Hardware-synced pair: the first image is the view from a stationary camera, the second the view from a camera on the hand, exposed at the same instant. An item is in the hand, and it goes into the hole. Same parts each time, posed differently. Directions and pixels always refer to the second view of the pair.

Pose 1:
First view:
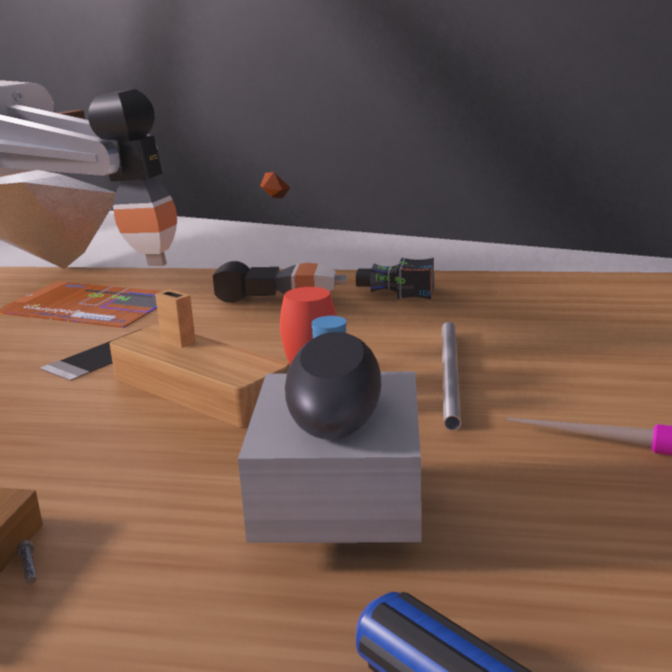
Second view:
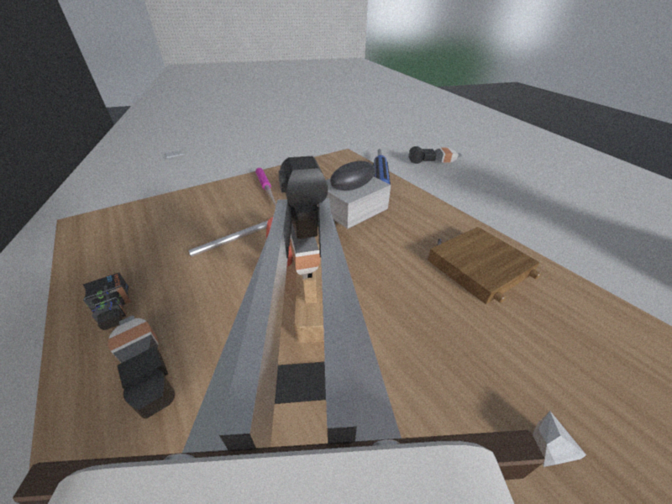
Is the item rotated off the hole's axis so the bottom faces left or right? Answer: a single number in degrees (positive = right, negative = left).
-3

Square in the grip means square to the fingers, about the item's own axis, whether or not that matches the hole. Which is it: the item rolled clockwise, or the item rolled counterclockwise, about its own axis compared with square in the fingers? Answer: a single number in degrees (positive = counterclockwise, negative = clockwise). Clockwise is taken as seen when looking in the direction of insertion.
13

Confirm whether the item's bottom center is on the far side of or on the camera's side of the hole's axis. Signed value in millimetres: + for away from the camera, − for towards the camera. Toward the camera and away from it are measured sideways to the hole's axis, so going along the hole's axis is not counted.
-11.0

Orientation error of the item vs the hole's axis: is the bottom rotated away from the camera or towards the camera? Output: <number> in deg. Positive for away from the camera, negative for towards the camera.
5

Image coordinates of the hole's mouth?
(309, 272)

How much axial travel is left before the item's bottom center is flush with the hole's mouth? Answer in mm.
10.2 mm

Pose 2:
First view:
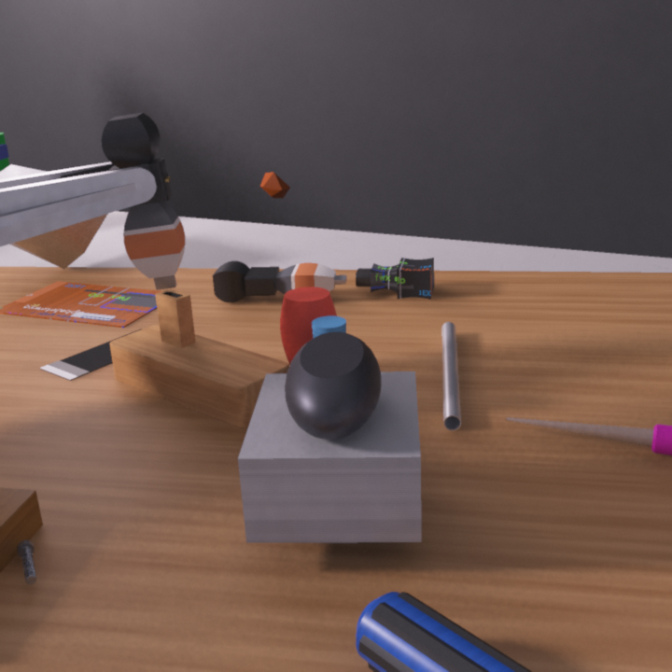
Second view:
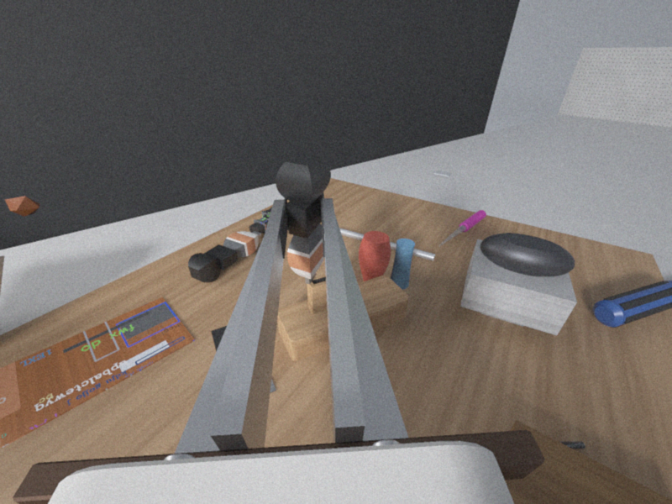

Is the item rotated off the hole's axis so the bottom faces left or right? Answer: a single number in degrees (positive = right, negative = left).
1

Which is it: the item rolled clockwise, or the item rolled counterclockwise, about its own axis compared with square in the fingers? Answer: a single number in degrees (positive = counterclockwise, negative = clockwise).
-27

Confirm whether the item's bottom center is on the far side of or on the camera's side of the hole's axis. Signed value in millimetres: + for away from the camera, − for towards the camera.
-0.8

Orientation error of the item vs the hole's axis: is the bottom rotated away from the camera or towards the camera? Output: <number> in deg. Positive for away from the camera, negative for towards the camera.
6

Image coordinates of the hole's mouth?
(320, 280)

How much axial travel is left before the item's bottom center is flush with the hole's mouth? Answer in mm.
1.6 mm

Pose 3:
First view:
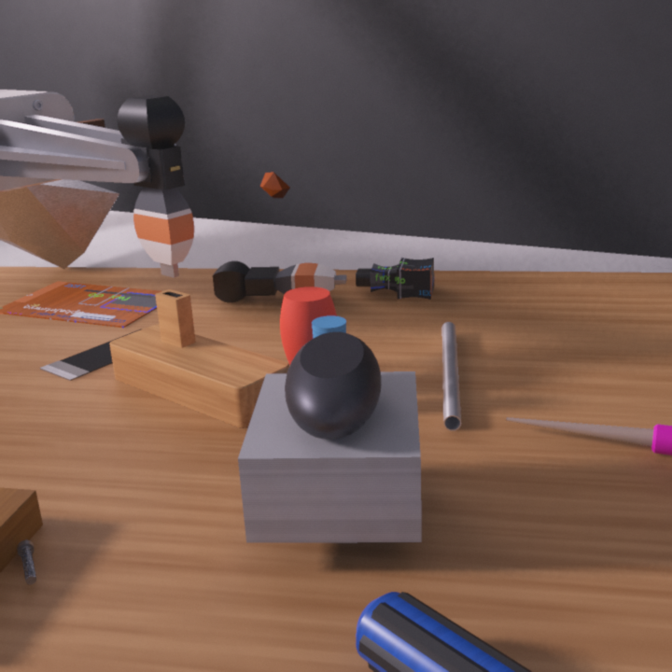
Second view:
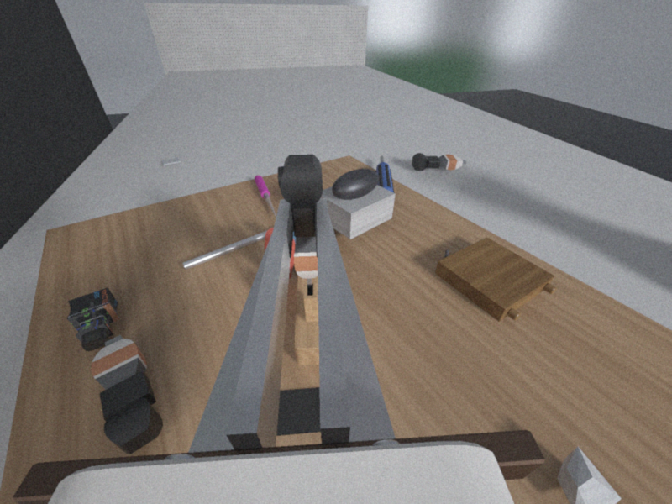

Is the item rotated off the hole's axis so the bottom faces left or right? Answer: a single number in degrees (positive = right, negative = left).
0

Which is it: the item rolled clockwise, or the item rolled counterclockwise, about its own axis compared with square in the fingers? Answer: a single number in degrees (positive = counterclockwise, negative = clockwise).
0

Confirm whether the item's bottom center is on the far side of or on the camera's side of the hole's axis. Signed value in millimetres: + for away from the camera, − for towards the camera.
0.0

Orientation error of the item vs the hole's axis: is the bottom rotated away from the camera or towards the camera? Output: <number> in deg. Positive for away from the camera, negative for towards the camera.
0

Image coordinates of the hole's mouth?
(310, 289)

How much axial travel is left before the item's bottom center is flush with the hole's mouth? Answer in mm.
8.2 mm

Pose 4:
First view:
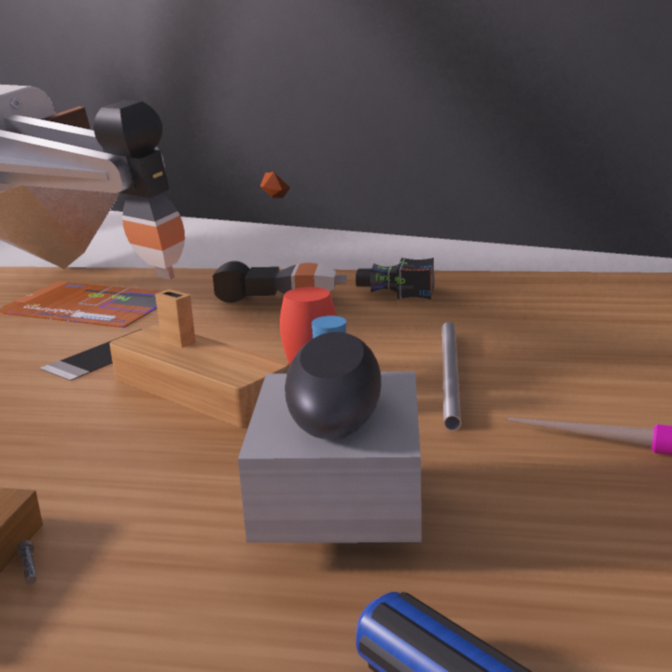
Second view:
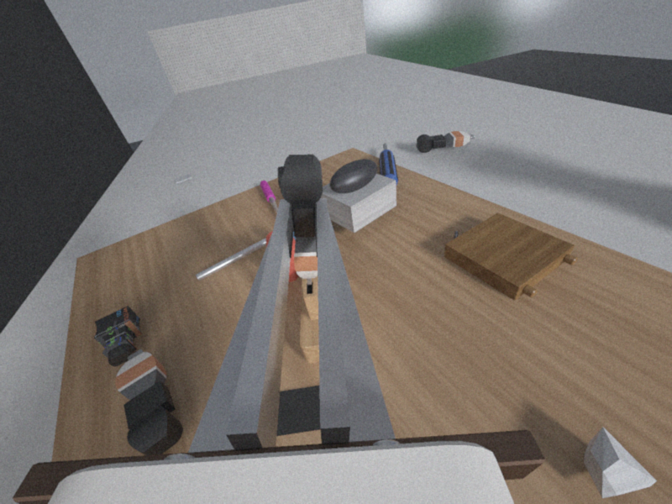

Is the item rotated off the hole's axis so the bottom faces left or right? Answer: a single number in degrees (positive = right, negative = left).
-9

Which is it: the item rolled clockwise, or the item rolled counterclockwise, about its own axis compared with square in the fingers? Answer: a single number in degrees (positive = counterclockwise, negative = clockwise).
0

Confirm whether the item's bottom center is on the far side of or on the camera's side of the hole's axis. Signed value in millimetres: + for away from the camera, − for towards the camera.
-1.2

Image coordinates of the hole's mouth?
(309, 288)

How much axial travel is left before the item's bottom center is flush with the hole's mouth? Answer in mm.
7.8 mm
